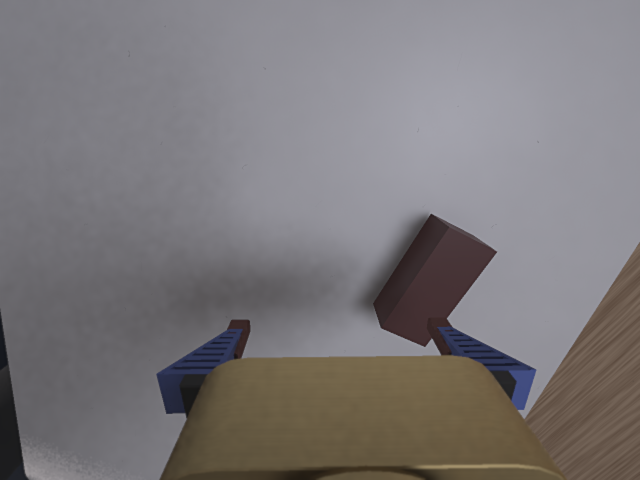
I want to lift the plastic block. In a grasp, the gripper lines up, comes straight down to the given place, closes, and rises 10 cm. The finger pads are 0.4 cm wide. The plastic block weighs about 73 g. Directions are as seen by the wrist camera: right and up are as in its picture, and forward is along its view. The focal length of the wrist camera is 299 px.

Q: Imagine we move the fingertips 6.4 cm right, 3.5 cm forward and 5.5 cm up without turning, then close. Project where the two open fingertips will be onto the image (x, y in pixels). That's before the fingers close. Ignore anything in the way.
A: [365, 222] and [509, 220]

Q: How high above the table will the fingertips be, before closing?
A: 1.5 cm

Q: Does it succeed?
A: No.

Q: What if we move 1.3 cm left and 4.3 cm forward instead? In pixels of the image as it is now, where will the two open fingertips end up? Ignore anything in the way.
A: [246, 306] and [384, 305]

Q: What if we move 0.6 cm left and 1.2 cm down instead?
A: [239, 348] and [415, 346]
